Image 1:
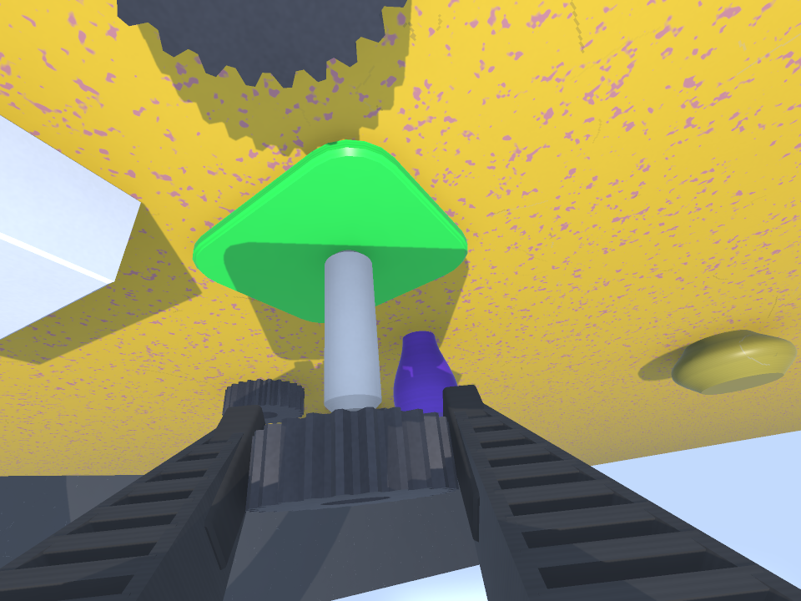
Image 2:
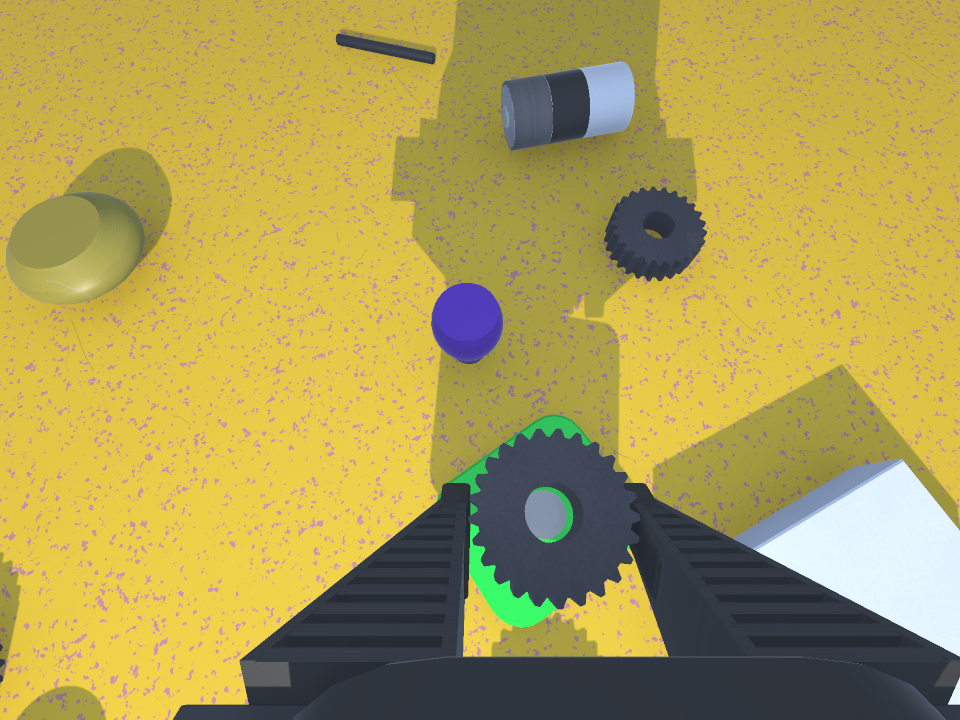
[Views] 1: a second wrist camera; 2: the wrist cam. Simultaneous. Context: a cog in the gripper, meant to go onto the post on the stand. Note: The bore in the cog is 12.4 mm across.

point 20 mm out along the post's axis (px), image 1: (357, 533)
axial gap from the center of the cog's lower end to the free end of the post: 3.7 mm
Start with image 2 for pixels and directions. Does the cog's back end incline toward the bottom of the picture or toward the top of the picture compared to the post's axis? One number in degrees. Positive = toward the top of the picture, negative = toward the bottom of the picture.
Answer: 0
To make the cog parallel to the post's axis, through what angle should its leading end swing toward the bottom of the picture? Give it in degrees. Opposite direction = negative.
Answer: 0
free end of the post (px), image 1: (353, 413)
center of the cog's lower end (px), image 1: (353, 433)
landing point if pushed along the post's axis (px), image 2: (544, 514)
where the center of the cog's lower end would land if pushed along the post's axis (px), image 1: (353, 413)
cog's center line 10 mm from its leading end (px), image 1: (355, 491)
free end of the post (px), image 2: (544, 514)
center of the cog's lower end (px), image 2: (546, 514)
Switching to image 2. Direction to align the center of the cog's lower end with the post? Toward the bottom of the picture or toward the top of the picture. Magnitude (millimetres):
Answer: 0.1 mm up
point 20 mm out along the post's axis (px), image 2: (557, 511)
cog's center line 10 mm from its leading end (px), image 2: (553, 513)
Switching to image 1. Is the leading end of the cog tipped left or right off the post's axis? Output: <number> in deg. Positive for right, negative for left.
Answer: 0
